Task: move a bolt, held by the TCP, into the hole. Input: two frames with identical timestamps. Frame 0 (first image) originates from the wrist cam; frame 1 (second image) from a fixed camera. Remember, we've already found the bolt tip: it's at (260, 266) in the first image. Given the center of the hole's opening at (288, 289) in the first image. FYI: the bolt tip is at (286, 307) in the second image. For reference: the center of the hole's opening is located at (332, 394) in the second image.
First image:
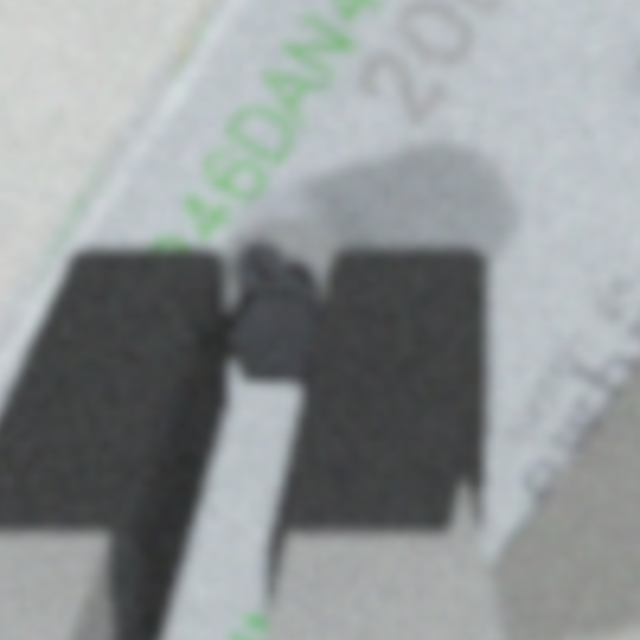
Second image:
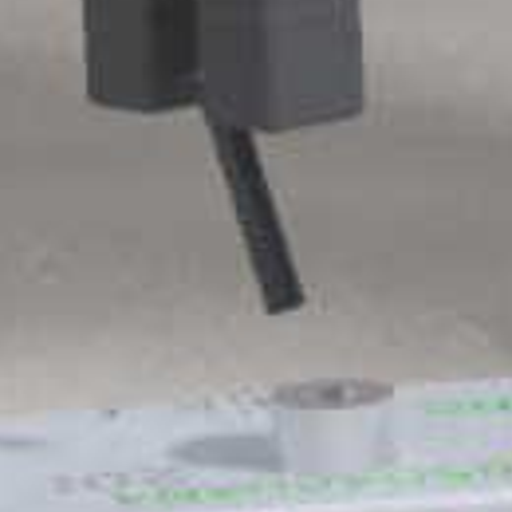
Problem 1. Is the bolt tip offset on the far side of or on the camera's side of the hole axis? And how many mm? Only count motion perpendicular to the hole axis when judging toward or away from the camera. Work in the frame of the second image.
3.3 mm to the camera's side

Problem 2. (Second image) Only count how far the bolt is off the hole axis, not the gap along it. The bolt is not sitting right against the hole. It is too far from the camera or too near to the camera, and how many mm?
Too near to the camera, by 3.3 mm.

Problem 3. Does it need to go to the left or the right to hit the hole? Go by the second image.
right

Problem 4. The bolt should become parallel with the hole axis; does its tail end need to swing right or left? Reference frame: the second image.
right

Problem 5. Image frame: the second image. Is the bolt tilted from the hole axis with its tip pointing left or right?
right

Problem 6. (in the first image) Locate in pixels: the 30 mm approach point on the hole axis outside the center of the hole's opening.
(223, 542)

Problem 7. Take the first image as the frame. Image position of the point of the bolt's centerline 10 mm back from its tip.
(268, 304)

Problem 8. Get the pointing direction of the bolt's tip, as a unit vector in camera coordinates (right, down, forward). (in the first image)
[-0.16, -0.06, 0.99]

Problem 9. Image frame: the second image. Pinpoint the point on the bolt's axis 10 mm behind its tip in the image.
(243, 173)

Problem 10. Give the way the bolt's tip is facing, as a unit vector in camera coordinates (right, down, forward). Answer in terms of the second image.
[0.30, 0.94, 0.14]

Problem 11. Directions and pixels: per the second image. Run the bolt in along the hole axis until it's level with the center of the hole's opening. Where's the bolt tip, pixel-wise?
(291, 407)

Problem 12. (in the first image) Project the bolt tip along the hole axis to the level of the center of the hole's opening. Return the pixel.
(274, 217)
